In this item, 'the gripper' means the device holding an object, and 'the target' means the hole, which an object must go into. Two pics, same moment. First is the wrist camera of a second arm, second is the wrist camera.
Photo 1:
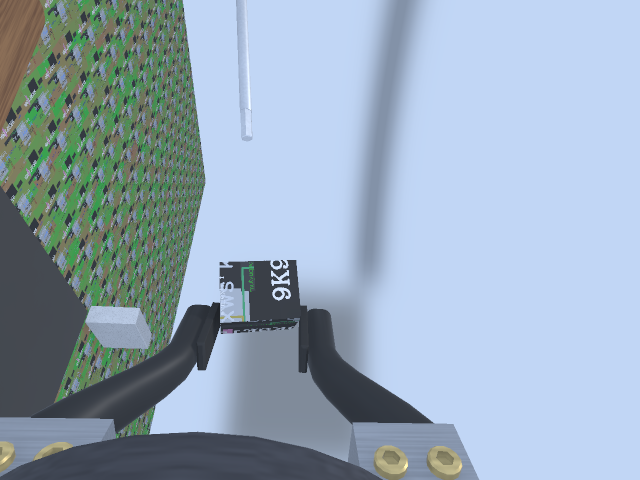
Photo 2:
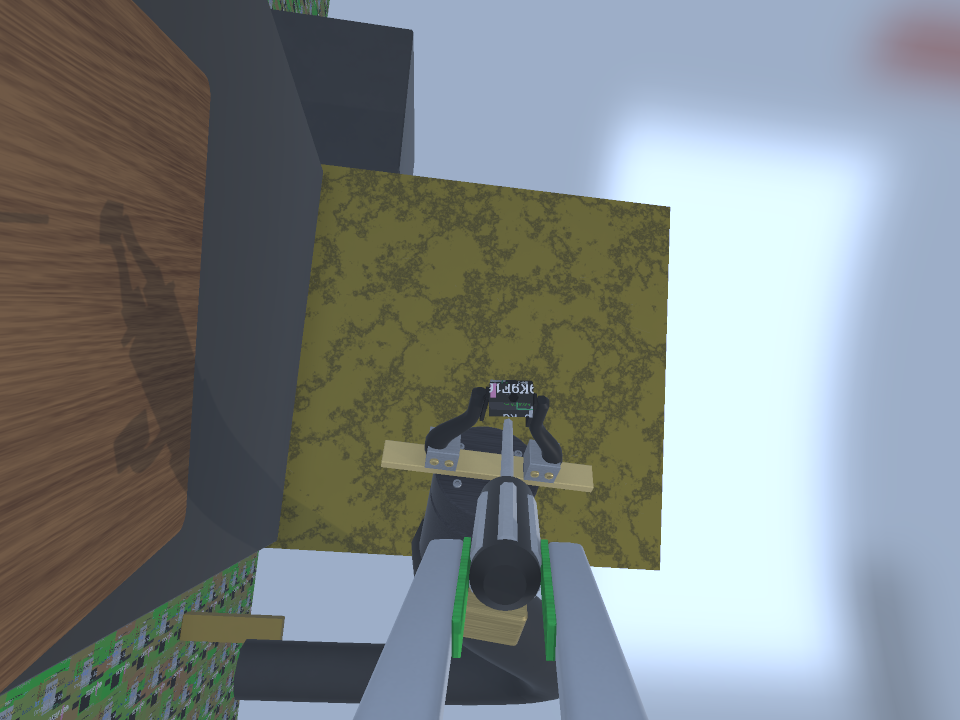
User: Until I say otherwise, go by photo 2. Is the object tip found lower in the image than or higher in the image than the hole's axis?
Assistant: Lower

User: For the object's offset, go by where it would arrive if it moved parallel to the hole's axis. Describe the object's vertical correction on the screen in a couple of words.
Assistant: Move it up

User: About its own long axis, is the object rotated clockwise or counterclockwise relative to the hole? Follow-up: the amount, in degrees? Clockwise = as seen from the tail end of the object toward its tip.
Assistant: Hard to tell from this view: probably between 2 deg clockwise and 27 deg counterclockwise. I'd look again from closer, or from another side.
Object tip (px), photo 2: [508, 422]
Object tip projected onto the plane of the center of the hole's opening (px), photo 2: [508, 406]
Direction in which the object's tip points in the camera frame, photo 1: [0.09, 0.95, -0.31]
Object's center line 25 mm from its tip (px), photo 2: [507, 440]
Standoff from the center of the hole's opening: 43 mm
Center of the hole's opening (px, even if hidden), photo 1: [259, 271]
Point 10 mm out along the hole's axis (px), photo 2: [513, 400]

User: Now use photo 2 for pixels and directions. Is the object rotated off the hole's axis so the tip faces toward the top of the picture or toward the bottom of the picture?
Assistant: Up
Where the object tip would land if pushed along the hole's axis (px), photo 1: [253, 267]
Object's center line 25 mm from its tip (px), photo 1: [244, 74]
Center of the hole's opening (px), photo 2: [513, 397]
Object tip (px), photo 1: [246, 138]
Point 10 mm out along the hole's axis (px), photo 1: [258, 239]

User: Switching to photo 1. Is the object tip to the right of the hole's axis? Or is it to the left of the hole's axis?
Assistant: Left
